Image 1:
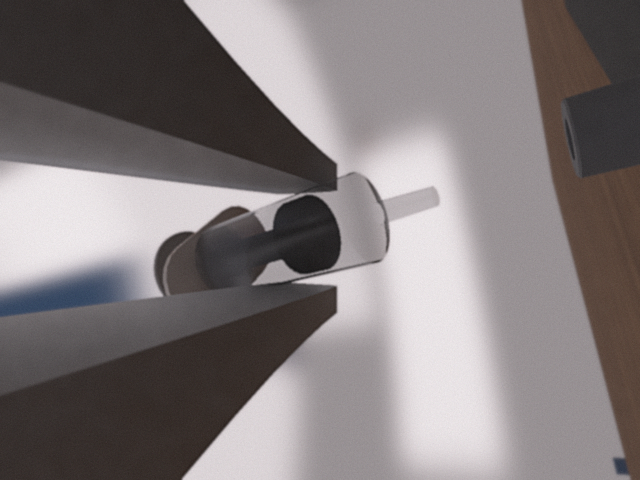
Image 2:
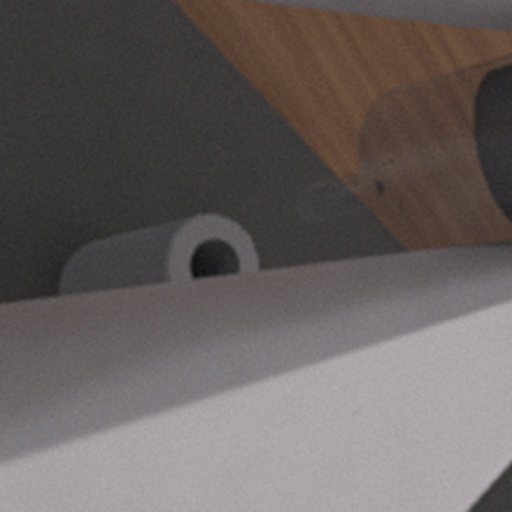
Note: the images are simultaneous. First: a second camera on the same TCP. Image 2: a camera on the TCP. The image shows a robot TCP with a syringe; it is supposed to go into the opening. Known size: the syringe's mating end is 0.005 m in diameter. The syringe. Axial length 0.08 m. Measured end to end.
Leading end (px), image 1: (435, 196)
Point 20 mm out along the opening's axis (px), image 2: (319, 245)
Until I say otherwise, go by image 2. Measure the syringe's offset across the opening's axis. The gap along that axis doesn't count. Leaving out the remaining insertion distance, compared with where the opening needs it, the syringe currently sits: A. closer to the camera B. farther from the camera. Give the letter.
A
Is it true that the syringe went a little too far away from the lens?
No
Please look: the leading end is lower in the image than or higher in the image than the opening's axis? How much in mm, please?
Higher, 5.2 mm
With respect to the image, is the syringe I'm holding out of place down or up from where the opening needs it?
up
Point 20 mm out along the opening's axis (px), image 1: (455, 170)
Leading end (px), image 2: (306, 205)
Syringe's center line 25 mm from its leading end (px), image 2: (486, 158)
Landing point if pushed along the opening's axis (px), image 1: (577, 161)
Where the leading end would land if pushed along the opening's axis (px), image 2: (180, 234)
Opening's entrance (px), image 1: (569, 139)
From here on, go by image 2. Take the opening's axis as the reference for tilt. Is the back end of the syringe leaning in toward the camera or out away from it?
away
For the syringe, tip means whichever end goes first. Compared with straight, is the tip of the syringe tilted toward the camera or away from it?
The tip is tilted 8° toward the camera.
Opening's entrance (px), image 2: (215, 266)
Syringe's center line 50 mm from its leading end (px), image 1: (257, 250)
